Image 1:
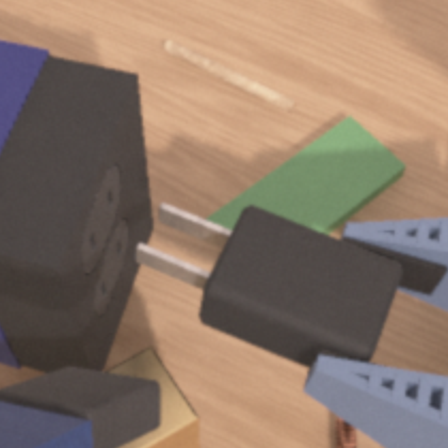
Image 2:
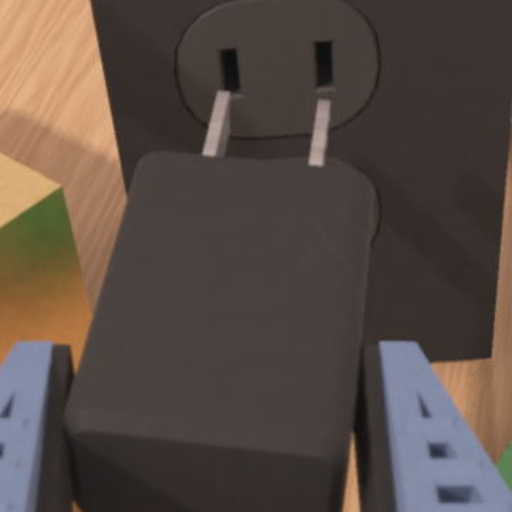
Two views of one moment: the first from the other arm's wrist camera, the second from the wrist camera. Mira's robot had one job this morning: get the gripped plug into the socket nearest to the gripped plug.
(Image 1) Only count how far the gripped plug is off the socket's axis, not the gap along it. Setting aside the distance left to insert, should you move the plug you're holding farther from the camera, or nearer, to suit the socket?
Farther
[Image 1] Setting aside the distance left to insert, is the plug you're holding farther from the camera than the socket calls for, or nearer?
Nearer
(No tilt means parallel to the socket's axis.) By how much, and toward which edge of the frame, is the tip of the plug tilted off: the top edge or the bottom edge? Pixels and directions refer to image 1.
9° toward the top edge
